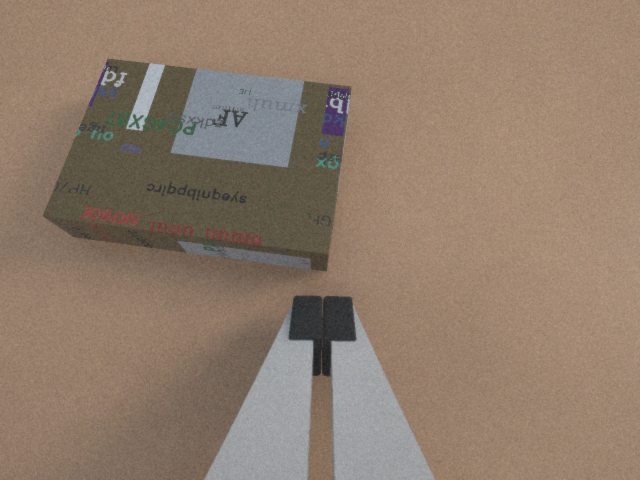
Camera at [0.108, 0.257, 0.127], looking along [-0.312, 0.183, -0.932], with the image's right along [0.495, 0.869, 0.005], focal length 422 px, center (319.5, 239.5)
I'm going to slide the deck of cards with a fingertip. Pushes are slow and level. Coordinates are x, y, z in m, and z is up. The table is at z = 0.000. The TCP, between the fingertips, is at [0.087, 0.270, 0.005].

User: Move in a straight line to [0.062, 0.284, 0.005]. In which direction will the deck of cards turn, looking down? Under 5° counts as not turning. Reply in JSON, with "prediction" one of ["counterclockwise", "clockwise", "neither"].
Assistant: {"prediction": "counterclockwise"}

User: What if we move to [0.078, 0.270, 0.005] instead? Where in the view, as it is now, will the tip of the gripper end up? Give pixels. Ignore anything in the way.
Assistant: [307, 288]

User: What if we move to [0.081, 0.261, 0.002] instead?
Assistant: [287, 313]
